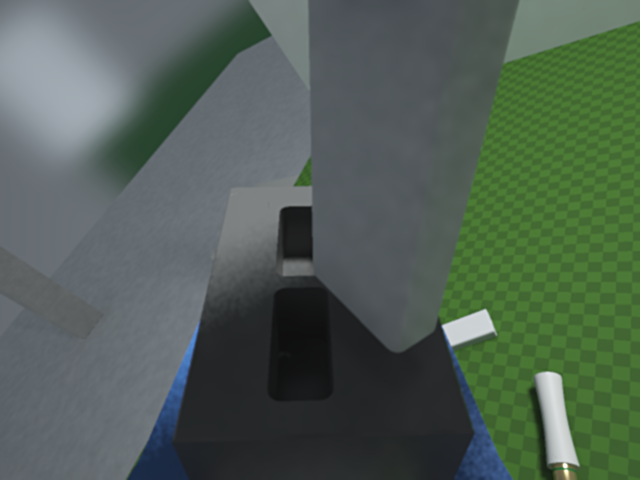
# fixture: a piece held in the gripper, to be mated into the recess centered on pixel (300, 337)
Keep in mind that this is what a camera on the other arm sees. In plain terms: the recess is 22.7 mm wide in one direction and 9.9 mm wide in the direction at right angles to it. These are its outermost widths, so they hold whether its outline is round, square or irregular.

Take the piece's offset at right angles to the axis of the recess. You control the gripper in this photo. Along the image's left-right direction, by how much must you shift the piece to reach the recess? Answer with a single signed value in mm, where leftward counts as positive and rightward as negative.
+11 mm
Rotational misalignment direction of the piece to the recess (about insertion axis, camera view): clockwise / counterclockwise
counterclockwise
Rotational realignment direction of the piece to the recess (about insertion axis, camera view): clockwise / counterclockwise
clockwise
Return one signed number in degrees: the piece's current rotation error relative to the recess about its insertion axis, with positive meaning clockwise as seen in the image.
-34
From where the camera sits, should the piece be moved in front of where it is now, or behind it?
in front
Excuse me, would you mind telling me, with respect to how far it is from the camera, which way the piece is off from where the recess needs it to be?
Too far from the camera
